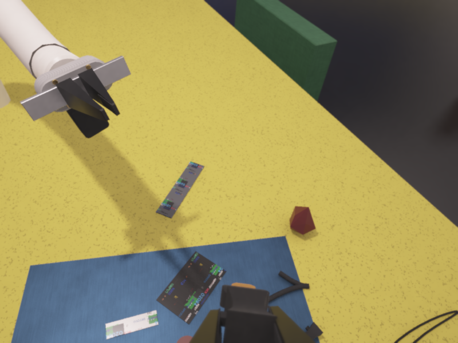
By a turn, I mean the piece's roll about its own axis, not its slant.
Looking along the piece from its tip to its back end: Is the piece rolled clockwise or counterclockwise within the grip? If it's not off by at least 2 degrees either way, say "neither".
Counterclockwise
